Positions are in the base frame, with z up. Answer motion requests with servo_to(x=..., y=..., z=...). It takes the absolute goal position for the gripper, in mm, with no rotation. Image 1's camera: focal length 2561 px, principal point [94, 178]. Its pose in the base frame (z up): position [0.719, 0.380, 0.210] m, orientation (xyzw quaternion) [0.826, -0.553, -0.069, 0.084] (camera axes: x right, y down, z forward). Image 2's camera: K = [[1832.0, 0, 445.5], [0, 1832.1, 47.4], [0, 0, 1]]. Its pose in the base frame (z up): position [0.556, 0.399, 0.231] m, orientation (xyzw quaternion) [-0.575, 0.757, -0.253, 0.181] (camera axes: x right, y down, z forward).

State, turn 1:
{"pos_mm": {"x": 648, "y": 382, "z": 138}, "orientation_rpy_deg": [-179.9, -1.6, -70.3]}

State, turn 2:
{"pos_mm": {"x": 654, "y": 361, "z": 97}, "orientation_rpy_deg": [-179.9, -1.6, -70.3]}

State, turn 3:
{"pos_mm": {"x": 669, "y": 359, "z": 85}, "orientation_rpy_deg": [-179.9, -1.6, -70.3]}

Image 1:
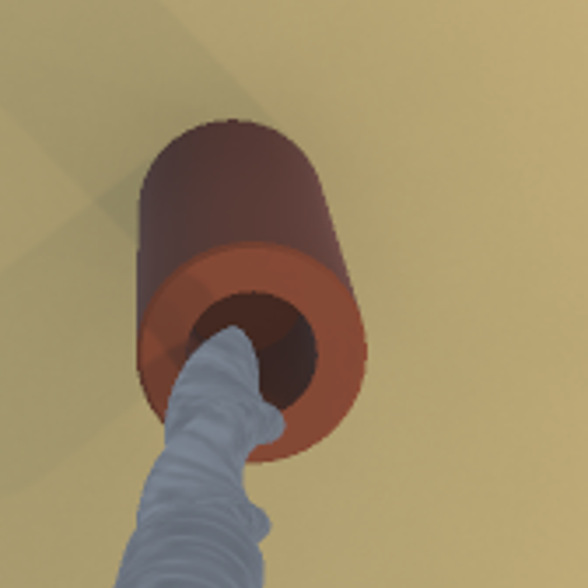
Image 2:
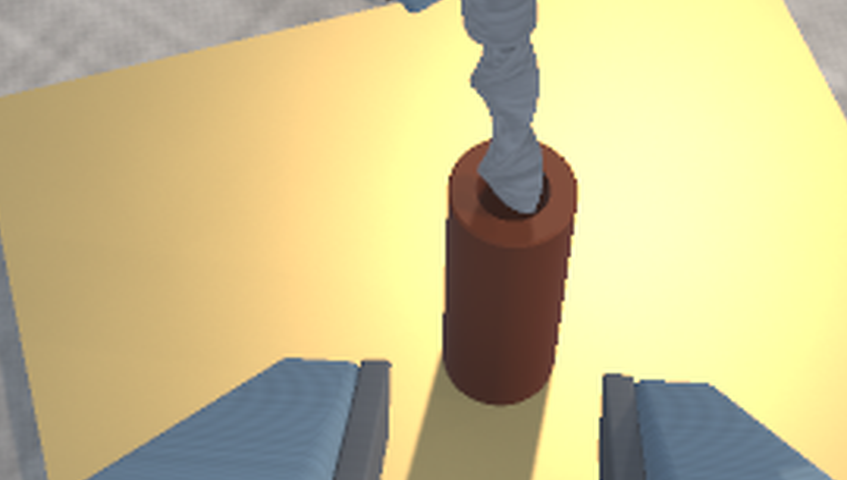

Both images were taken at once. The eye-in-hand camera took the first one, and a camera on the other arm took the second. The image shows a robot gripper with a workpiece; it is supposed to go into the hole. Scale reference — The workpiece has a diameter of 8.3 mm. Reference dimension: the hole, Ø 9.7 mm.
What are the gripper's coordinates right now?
{"x": 669, "y": 359, "z": 85}
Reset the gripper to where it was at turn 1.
servo_to(x=648, y=382, z=138)
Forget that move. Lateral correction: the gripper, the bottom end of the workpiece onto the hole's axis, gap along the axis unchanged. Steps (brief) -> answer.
Now at {"x": 669, "y": 359, "z": 85}
Move by {"x": 2, "y": -1, "z": 0}
x: 669 + 2 = 671
y: 359 - 1 = 358
z: 85 + 0 = 85
Final answer: servo_to(x=671, y=358, z=85)
